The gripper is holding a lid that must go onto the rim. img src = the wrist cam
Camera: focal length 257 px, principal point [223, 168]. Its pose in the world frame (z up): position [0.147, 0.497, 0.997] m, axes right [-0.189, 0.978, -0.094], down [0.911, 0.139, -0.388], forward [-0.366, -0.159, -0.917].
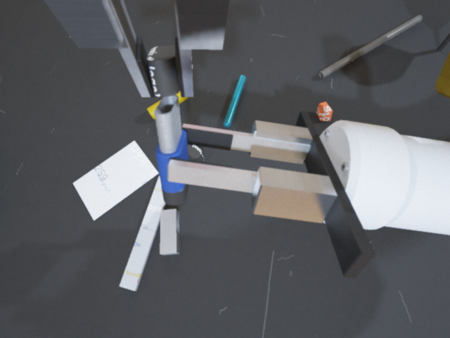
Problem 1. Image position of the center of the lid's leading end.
[168, 86]
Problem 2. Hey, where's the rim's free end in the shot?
[167, 103]
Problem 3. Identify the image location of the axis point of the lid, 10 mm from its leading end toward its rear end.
[164, 66]
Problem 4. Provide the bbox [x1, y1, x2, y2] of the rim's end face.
[154, 94, 178, 114]
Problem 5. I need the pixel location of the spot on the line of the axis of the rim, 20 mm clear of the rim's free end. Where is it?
[161, 63]
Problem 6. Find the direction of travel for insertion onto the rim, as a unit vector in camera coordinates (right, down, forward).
[-0.01, 0.79, 0.61]
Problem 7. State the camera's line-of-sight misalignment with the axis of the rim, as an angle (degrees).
67
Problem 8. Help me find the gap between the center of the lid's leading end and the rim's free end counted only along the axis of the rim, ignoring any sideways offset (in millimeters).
6.7
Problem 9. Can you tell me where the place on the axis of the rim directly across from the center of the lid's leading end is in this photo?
[165, 91]
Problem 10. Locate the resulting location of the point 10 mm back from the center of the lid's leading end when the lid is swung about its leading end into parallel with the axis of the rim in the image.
[165, 66]
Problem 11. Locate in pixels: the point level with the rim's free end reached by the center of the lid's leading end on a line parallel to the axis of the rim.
[169, 98]
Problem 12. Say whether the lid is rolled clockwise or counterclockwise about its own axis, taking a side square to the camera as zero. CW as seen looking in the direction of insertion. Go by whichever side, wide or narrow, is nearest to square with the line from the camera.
Clockwise
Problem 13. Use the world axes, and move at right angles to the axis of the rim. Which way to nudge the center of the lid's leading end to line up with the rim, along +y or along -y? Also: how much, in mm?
1.0 mm +y
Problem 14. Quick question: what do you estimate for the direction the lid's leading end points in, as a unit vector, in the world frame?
[0.50, 0.06, -0.86]
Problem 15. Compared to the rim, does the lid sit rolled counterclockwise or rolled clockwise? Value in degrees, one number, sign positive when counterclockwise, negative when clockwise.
9
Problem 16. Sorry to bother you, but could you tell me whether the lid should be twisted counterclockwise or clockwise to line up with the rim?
Clockwise
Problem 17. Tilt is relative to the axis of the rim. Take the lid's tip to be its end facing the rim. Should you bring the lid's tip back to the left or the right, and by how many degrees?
The left, 3°
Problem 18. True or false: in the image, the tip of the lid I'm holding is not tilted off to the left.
True
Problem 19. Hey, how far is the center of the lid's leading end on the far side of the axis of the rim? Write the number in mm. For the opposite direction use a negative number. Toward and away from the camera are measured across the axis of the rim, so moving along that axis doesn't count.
6.3
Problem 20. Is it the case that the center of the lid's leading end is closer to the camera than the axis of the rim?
No
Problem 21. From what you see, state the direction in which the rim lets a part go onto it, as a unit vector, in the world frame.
[0.50, 0.00, -0.86]
